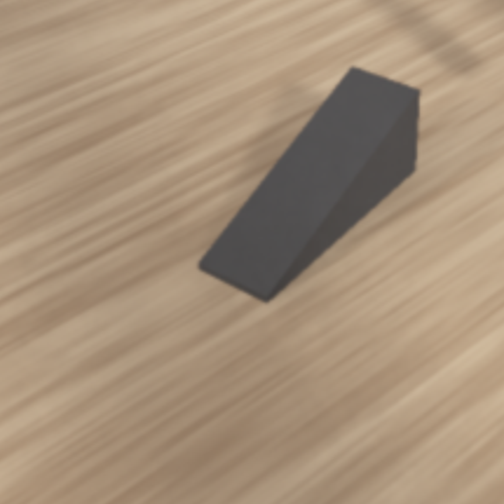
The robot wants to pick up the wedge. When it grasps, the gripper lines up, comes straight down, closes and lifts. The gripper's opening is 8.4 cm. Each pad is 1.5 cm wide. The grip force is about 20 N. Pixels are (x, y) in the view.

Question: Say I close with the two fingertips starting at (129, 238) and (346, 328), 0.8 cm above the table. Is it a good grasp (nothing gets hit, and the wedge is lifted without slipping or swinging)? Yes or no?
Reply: No
